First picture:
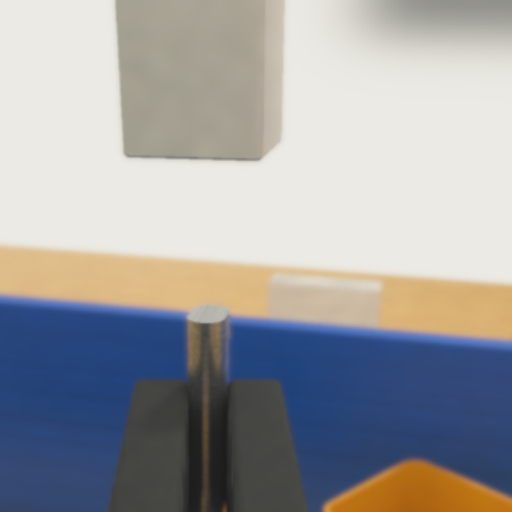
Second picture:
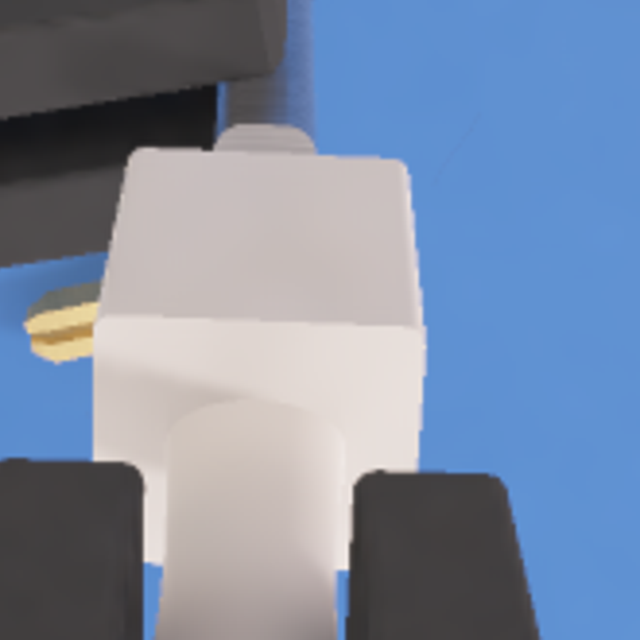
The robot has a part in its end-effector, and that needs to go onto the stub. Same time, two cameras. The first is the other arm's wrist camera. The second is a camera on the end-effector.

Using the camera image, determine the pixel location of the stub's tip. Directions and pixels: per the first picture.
(208, 313)
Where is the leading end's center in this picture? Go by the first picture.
(208, 149)
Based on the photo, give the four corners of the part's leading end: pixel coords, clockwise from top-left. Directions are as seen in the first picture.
(120, 158), (164, 139), (283, 142), (261, 162)
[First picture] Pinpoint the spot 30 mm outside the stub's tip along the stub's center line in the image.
(209, 2)
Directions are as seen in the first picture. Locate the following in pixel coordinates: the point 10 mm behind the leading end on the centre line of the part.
(206, 39)
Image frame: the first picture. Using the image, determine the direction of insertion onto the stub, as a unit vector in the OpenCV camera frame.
[-0.02, 0.92, 0.39]
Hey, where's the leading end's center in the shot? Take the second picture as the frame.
(265, 262)
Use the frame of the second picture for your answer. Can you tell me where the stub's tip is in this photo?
(265, 156)
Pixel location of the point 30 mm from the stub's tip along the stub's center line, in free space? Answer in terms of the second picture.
(259, 366)
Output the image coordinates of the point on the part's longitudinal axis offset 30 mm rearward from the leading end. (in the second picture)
(252, 520)
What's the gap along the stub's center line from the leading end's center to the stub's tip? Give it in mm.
16.9 mm
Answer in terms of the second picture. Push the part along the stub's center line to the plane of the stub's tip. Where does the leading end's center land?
(267, 154)
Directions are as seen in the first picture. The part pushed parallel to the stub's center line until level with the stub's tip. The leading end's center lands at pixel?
(207, 312)
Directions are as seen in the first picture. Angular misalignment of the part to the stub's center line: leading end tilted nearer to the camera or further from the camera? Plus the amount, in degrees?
0°
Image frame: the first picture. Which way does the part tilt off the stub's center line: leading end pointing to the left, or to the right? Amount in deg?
right, 1°
